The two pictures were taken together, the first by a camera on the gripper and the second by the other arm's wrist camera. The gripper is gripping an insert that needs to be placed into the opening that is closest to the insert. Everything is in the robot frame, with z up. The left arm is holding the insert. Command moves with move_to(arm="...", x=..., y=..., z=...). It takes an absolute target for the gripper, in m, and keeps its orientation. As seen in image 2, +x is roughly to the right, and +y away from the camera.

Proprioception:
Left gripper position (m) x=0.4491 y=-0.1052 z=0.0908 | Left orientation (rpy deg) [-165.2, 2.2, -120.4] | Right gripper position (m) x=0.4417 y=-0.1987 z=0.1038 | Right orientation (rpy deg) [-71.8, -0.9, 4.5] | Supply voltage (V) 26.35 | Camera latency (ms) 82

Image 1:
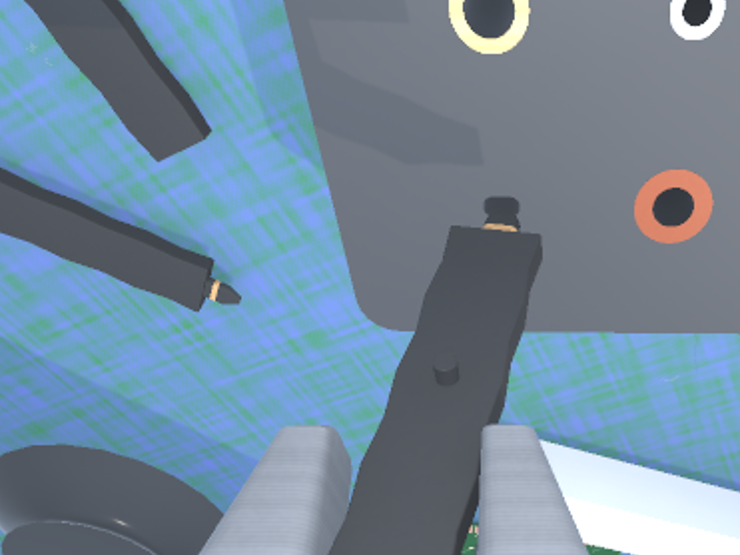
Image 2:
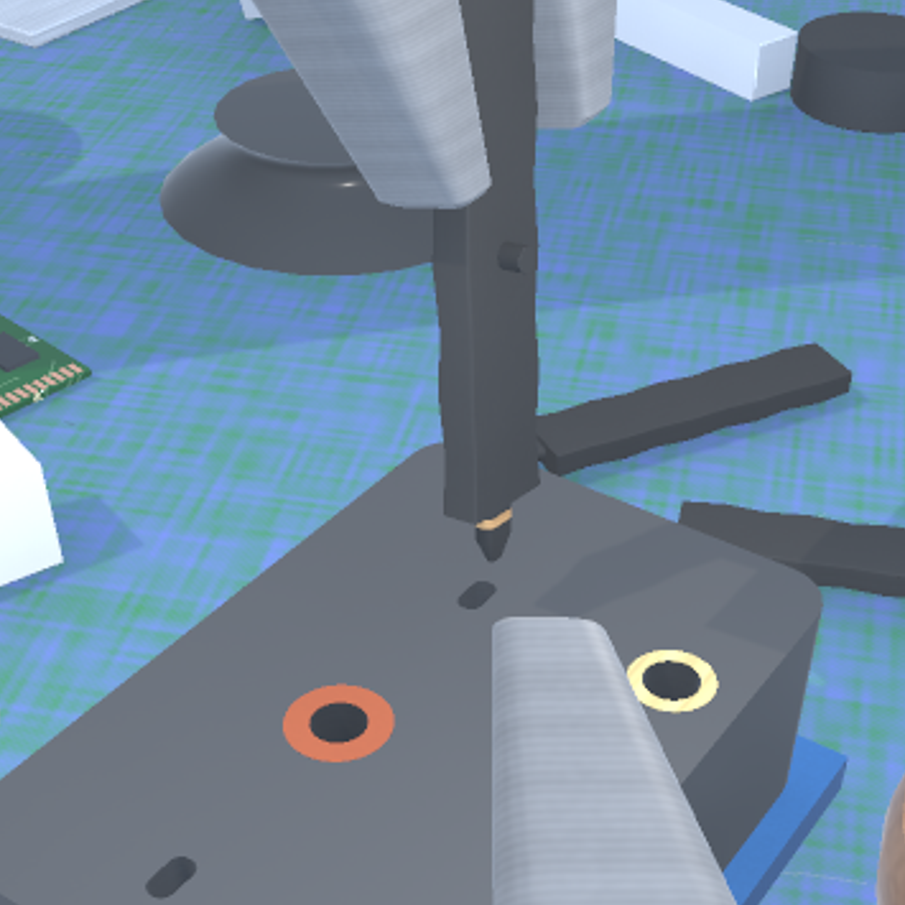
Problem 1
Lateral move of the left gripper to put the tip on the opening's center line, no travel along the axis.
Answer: move_to(arm="left", x=0.4468, y=-0.1020, z=0.0908)

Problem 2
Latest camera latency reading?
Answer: 82 ms
